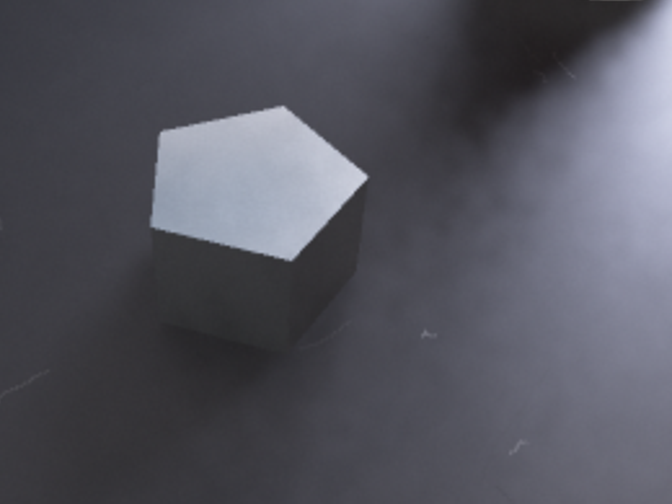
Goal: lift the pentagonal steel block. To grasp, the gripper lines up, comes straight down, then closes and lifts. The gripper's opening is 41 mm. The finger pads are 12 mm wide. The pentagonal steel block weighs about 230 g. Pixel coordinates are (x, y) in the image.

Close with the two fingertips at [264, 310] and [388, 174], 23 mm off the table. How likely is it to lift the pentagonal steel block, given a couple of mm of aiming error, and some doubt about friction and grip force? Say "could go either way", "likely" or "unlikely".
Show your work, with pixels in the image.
Way in: clear.
The fingers overlap it by 4 mm from their tips.
Width at the pads: 28 mm
Once gripped, the pads press on it about 20° from head-on.
Weight: about 230 g
Center of mass: [250, 226], 16 mm horizontally from the middle of where it's gripped
The pads can hold that.
Answer: likely
